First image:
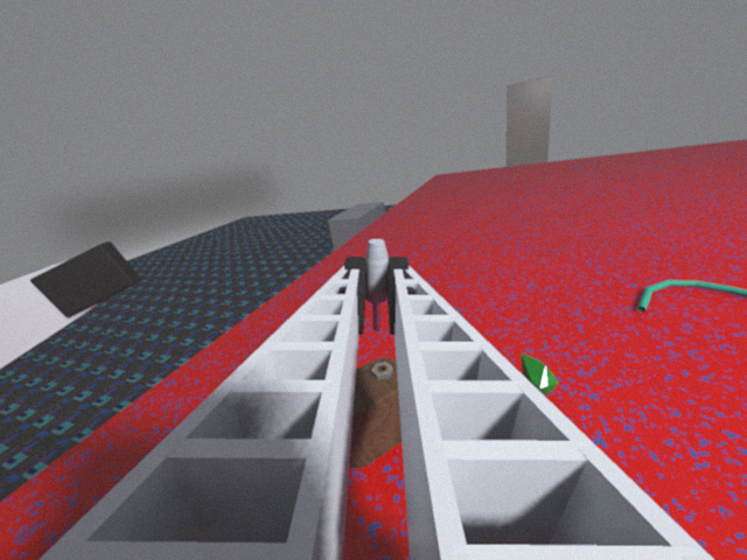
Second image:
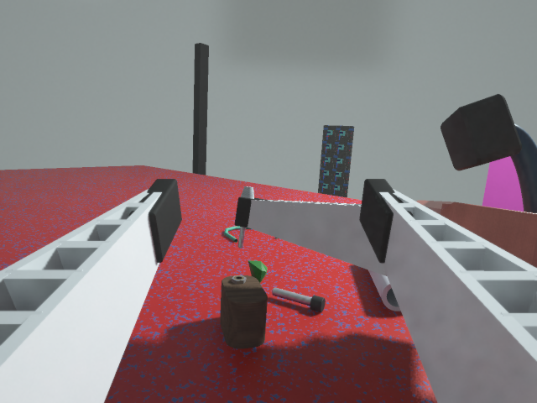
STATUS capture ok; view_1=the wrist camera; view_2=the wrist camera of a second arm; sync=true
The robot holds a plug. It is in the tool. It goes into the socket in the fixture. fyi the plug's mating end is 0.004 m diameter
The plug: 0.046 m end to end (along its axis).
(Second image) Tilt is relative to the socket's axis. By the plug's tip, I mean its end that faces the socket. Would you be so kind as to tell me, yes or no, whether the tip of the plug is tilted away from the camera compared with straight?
No
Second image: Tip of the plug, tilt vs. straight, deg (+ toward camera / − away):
7°
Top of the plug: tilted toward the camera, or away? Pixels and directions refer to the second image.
Away
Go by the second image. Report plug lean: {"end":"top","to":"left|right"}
{"end":"top","to":"right"}
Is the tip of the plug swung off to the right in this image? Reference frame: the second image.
No.
